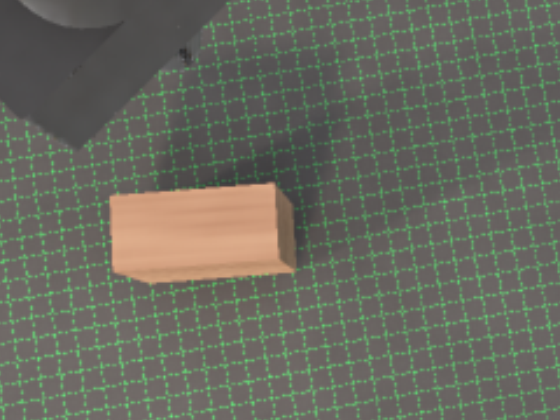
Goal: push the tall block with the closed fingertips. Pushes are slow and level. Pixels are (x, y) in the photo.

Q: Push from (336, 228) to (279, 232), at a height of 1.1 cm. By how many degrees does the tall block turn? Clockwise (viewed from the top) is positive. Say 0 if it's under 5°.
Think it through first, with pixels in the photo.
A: In the photo, it goes mostly left.
The center of mass is at (208, 236). Projected to the push's height, it's at (217, 241).
The push's line passes through the center of mass.
Pushing left, through the center of mass, slides it with almost no turn.
Answer: 0
